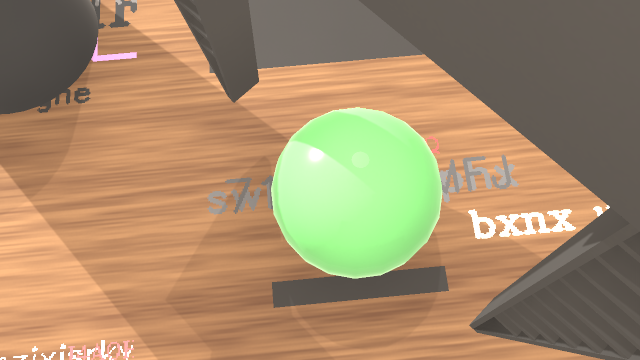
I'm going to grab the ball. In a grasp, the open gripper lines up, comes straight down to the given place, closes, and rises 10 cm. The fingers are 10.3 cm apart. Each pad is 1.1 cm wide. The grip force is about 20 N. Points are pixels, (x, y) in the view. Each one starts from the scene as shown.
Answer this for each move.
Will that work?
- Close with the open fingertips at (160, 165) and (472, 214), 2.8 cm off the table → Yes.
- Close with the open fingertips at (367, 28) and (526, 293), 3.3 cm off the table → No.
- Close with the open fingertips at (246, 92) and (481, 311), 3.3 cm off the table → Yes.
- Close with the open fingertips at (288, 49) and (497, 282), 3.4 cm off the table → Yes.
